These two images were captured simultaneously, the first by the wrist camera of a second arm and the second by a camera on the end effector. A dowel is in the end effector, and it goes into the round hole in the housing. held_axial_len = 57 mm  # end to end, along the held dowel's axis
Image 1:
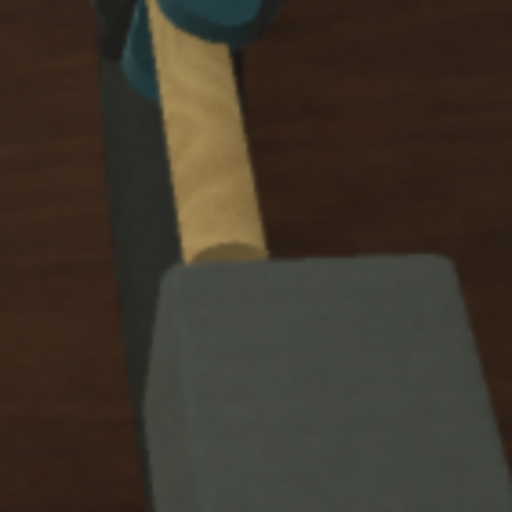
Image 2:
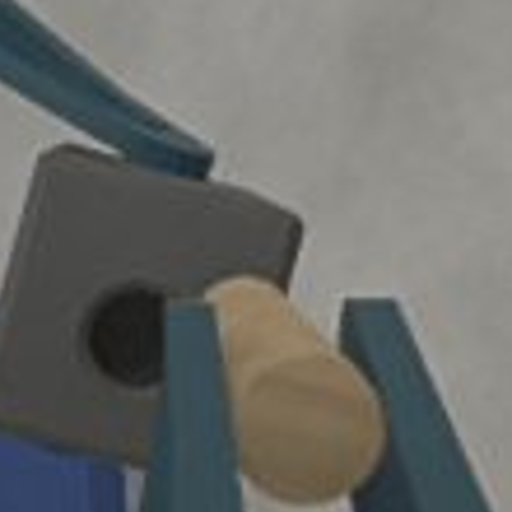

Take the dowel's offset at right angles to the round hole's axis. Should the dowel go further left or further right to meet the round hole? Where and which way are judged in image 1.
right

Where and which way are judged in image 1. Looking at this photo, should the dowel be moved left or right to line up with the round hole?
It should be moved right.

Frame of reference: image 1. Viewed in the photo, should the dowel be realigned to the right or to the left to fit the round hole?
Right

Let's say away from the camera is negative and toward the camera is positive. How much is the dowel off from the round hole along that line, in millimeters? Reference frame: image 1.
-7 mm
